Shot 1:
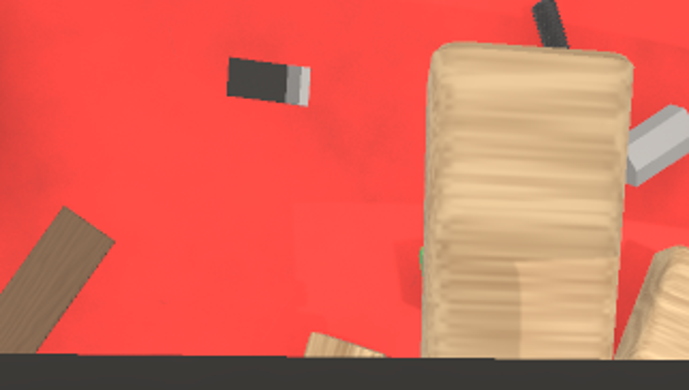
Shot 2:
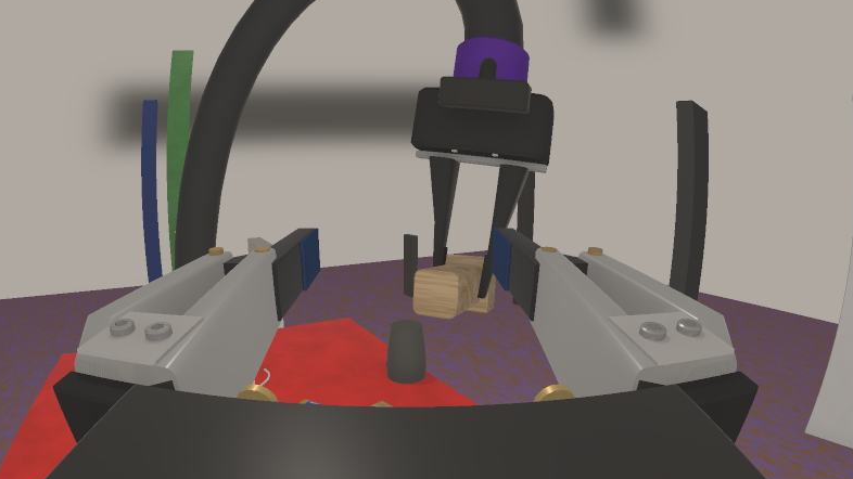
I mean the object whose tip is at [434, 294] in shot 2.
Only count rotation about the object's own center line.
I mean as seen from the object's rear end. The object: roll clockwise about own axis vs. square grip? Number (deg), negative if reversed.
6.0
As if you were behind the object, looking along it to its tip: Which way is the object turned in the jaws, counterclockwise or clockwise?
clockwise
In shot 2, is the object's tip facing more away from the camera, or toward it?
toward
